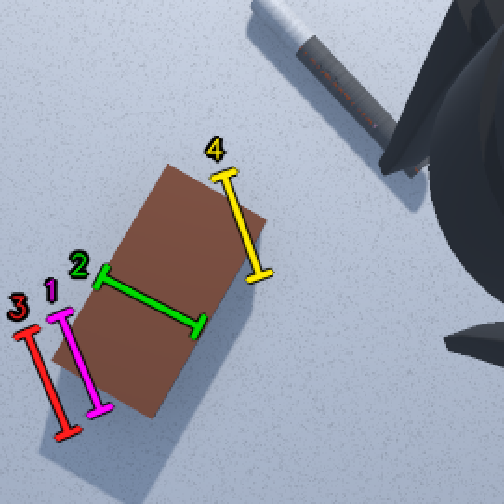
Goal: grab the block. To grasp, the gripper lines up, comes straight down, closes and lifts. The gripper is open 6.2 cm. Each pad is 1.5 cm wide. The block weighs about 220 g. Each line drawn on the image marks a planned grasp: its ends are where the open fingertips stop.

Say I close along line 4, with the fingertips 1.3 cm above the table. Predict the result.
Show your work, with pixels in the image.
Open fingertips: [224, 175] and [259, 276]
Way in: clear.
The fingers overlap it by 1.9 cm from their tips.
They meet a corner or a slope.
That's too steep for friction to hold.
Answer: It slips out as the fingers close.
